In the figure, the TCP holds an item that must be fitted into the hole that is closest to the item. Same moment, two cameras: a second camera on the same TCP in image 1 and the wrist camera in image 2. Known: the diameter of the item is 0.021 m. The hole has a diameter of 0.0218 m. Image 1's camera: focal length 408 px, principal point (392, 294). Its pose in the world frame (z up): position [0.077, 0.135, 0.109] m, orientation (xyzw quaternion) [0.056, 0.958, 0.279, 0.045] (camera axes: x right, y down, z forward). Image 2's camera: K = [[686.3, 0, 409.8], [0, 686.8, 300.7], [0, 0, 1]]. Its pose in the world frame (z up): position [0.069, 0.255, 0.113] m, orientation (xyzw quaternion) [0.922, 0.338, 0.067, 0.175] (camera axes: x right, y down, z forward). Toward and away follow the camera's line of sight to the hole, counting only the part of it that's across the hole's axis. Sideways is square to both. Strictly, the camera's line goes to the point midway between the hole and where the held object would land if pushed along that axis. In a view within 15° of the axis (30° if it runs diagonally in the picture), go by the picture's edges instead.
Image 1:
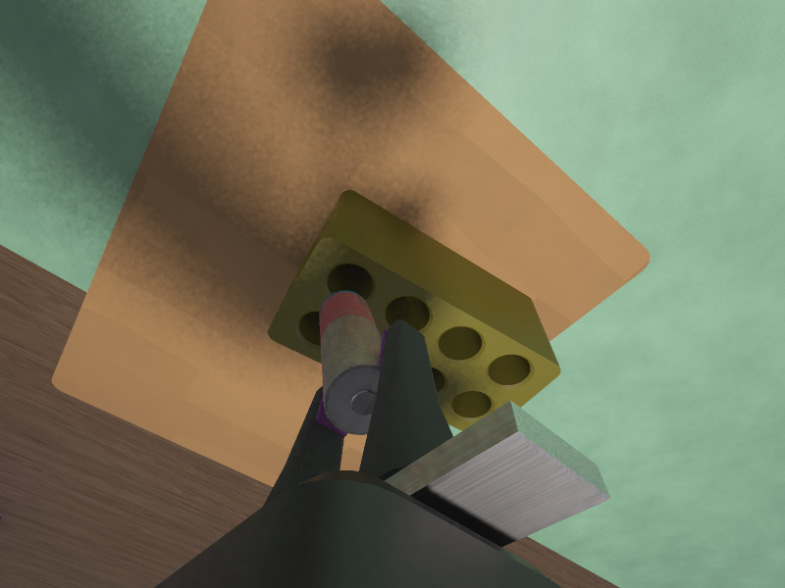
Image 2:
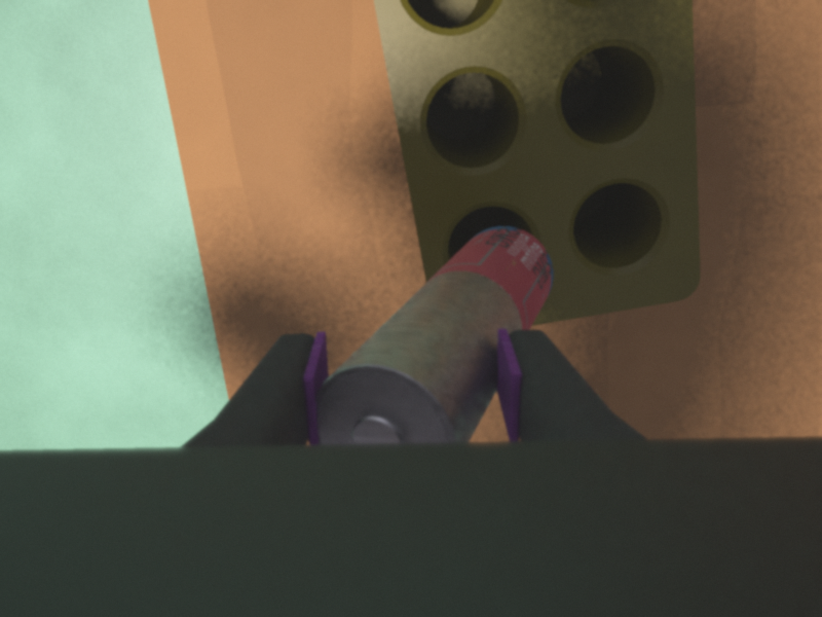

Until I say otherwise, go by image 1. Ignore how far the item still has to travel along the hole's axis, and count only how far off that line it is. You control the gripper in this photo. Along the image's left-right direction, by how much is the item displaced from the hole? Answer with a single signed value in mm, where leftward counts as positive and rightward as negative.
-0.9 mm
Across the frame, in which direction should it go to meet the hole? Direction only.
left
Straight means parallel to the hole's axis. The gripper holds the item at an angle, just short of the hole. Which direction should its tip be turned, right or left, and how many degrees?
Right, 8.8 degrees
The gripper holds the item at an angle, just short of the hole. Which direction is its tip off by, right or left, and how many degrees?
Left, 8.8 degrees
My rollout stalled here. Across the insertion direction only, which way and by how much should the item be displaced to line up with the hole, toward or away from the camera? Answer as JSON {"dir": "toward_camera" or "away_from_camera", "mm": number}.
{"dir": "toward_camera", "mm": 1.2}
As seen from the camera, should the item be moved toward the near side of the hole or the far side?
near
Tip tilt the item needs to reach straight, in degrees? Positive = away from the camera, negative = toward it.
-19.4°
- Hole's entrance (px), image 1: (349, 286)
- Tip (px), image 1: (344, 314)
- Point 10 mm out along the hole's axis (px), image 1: (346, 297)
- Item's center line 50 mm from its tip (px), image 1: (356, 366)
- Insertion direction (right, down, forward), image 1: [0.06, -0.54, 0.84]
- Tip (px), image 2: (505, 271)
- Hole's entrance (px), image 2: (491, 250)
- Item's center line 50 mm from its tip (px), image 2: (430, 371)
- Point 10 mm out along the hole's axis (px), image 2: (496, 263)
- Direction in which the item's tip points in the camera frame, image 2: [0.36, -0.35, 0.87]
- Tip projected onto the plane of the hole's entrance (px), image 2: (494, 245)
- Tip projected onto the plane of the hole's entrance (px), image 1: (351, 288)
